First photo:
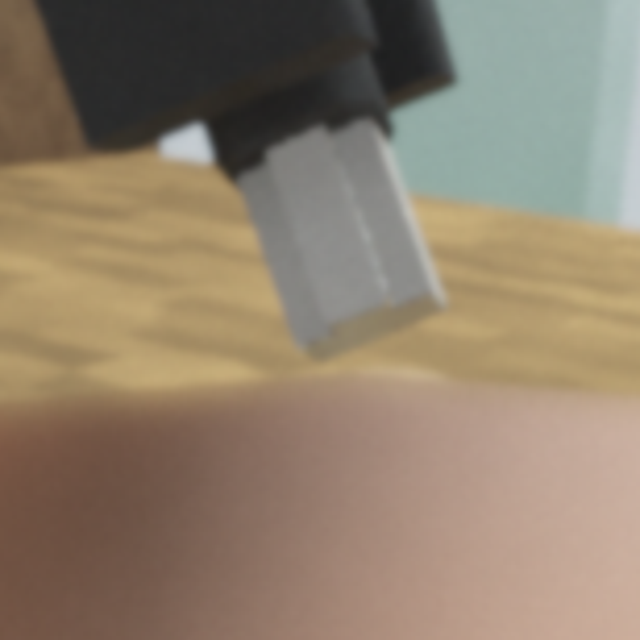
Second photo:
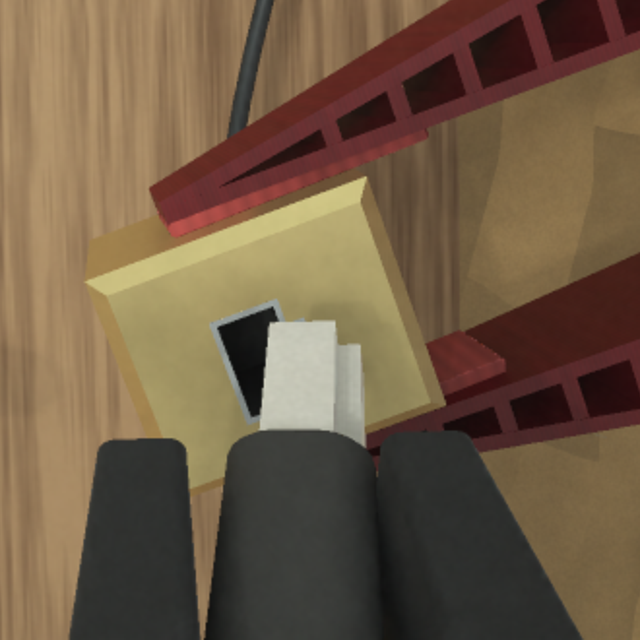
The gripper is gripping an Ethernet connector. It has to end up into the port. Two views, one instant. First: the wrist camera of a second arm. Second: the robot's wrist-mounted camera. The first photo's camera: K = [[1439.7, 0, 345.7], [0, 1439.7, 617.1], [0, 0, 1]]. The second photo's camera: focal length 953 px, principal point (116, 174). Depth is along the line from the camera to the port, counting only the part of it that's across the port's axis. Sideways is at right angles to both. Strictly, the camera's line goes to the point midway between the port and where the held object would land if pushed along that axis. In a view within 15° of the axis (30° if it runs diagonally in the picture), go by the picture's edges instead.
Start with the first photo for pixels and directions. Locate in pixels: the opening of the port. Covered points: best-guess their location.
(332, 478)
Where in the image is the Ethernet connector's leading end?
(374, 330)
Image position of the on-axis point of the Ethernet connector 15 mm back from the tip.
(312, 158)
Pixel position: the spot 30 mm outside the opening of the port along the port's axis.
(331, 103)
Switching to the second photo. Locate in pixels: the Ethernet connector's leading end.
(308, 361)
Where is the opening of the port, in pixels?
(262, 362)
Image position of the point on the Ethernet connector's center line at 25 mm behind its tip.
(298, 574)
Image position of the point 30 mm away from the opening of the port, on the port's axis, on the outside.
(313, 480)
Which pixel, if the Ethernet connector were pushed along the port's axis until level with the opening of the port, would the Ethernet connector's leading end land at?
(286, 324)
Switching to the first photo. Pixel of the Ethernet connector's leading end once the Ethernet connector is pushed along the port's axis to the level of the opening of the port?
(373, 487)
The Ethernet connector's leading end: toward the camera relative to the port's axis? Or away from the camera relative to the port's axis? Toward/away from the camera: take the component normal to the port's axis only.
Toward
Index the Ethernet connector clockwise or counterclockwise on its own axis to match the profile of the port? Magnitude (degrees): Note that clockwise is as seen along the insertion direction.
Counterclockwise, 11°
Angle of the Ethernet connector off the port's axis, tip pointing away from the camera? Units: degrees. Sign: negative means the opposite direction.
-21
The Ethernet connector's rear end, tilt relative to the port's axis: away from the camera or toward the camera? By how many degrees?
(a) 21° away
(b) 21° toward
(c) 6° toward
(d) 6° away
a
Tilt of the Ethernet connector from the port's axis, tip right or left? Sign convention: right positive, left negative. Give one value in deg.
19
